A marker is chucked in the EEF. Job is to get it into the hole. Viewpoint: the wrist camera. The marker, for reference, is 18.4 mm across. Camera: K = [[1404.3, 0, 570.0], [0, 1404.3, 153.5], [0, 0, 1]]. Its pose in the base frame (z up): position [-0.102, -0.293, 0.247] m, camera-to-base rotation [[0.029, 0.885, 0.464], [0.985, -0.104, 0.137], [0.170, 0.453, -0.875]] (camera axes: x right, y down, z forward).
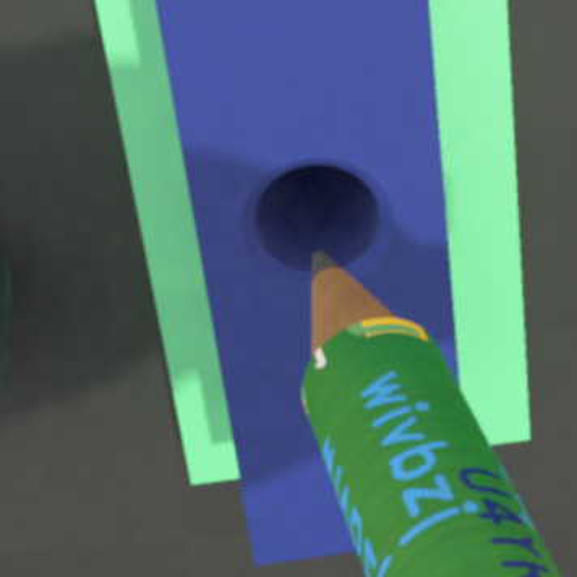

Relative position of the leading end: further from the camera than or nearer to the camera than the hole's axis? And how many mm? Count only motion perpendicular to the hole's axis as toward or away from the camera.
1.3 mm further

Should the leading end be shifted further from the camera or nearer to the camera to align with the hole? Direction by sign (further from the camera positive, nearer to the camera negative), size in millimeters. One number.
-1.3

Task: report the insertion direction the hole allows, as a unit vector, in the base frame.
[0.00, 0.00, -1.00]

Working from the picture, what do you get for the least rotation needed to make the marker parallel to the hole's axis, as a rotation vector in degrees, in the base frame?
[12, 0, 0]

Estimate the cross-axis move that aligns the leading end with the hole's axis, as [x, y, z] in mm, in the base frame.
[-1.3, 0.1, 0.0]

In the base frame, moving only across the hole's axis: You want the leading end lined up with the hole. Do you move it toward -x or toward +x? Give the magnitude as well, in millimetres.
1.3 mm -x
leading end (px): (318, 256)
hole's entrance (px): (317, 225)
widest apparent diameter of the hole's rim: 127 px
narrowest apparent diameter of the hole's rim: 108 px
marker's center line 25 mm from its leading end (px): (360, 349)
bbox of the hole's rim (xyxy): [253, 170, 380, 279]
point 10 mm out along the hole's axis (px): (318, 260)
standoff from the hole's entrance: 6.8 mm
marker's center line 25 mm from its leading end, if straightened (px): (321, 355)
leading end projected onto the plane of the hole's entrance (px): (318, 233)
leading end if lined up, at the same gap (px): (318, 248)
